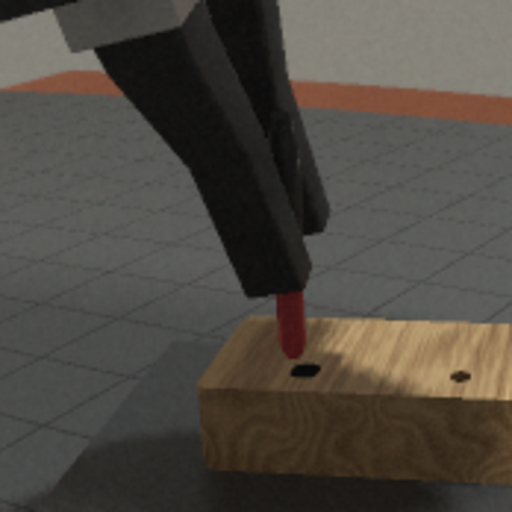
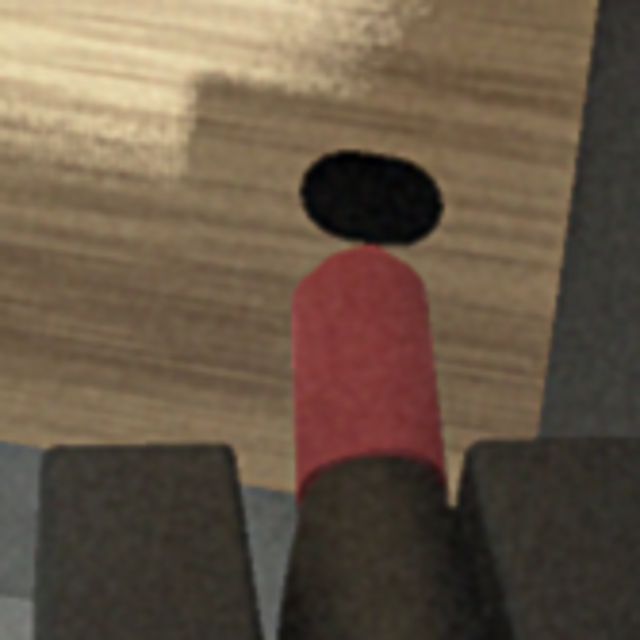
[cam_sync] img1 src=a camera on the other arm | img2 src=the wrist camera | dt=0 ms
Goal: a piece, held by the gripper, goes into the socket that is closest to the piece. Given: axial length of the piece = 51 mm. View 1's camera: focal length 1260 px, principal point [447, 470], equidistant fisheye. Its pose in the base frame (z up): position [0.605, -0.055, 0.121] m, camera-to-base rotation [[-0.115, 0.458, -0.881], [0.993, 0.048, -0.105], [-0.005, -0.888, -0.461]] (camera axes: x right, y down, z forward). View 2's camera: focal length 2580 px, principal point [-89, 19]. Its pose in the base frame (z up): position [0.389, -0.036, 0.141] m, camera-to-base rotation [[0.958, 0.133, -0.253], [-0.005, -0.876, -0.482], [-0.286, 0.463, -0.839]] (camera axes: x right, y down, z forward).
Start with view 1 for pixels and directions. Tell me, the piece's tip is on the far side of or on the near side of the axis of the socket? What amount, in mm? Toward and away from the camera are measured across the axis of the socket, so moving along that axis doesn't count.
0.7 mm to the far side
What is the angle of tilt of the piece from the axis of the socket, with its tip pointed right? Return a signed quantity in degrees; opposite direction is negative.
0
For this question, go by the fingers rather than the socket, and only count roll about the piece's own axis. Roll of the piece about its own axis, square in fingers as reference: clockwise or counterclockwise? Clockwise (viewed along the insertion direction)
counterclockwise
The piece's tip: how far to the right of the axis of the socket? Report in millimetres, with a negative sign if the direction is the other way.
-2.3
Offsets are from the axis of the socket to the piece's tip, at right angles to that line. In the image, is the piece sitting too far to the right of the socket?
No
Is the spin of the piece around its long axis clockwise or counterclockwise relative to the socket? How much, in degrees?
22° counterclockwise
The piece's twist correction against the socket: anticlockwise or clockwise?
The twist correction is clockwise.
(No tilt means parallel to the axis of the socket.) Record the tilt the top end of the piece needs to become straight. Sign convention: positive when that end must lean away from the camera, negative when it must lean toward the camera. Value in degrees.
10°
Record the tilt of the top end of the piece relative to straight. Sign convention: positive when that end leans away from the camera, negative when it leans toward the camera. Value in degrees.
-10°
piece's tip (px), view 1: [293, 354]
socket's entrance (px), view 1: [305, 370]
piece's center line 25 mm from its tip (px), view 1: [286, 242]
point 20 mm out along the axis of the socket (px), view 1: [300, 275]
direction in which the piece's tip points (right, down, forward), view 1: [-0.02, 0.79, 0.61]
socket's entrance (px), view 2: [371, 199]
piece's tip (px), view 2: [356, 271]
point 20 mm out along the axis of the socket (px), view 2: [312, 423]
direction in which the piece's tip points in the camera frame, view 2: [0.12, -0.44, 0.89]
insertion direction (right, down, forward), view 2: [0.29, -0.46, 0.84]
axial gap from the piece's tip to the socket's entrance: 3.4 mm
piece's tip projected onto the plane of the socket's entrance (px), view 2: [365, 236]
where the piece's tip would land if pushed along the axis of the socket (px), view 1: [294, 370]
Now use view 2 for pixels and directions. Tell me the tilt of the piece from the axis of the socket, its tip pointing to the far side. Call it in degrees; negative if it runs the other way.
4
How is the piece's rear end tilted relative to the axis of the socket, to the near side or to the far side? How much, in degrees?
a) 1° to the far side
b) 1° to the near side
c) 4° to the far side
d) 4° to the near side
d
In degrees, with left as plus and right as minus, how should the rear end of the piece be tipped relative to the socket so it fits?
+10°
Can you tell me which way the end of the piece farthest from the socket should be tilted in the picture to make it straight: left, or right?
Left
